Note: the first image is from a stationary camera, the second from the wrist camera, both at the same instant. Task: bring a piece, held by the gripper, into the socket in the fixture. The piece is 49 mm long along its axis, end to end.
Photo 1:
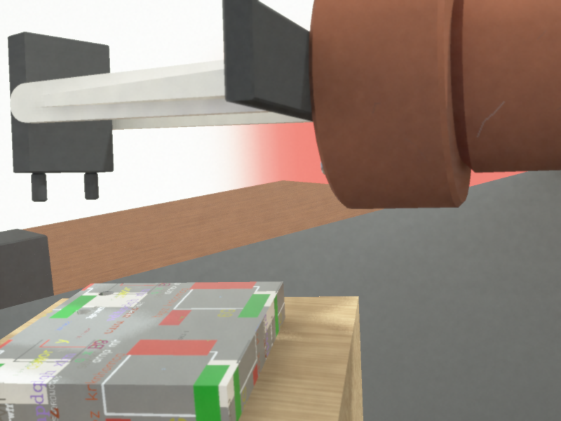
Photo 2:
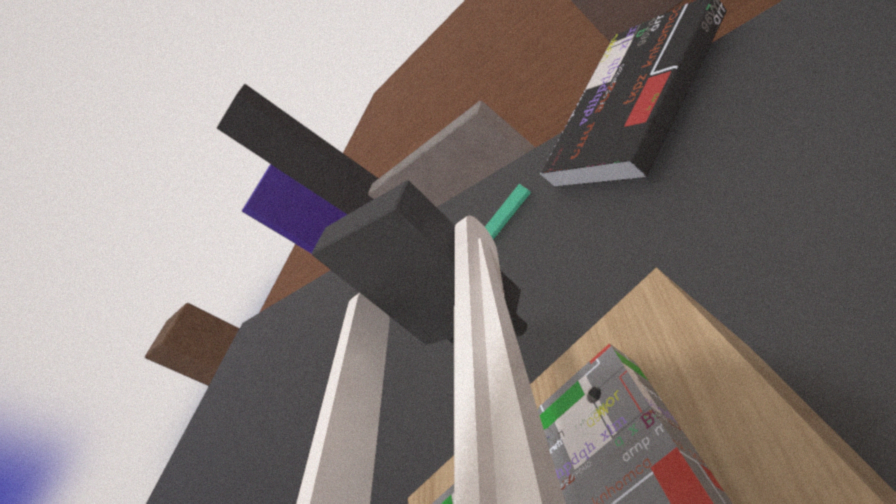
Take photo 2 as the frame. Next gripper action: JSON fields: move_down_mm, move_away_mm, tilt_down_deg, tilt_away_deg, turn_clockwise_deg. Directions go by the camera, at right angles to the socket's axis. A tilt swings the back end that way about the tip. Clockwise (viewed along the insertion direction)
{"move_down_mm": 7.3, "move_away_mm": -4.9, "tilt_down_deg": 7, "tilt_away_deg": 4, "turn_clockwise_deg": -30}
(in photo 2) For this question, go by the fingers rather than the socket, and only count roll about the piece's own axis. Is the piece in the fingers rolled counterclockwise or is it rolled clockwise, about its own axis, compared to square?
clockwise
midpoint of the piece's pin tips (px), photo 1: (66, 200)
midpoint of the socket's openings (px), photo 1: (94, 302)
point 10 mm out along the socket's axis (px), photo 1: (91, 270)
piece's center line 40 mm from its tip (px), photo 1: (61, 70)
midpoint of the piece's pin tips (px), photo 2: (493, 337)
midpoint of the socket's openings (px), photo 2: (569, 415)
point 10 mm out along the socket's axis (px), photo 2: (544, 401)
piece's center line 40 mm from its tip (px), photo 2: (386, 244)
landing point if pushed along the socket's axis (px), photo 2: (570, 386)
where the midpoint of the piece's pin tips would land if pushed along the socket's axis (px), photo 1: (77, 298)
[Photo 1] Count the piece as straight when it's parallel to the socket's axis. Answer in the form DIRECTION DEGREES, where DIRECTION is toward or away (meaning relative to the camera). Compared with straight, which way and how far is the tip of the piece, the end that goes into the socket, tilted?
toward 7.3
